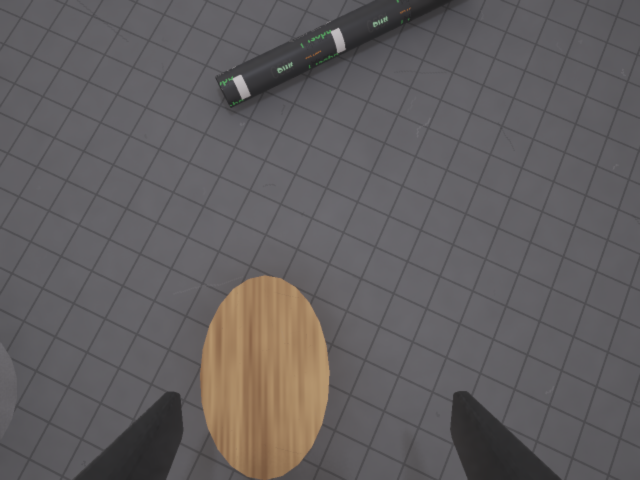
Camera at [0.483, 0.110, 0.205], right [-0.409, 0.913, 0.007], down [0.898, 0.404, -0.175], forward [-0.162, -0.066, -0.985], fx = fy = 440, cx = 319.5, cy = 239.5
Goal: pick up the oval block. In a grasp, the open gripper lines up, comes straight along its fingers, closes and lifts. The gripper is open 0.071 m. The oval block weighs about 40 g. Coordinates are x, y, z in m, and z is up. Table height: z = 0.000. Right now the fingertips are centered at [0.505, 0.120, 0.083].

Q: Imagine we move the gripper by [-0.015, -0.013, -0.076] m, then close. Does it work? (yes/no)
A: no

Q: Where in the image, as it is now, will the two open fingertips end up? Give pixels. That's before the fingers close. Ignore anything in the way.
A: [223, 330] and [384, 330]

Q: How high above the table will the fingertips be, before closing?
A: 0.007 m
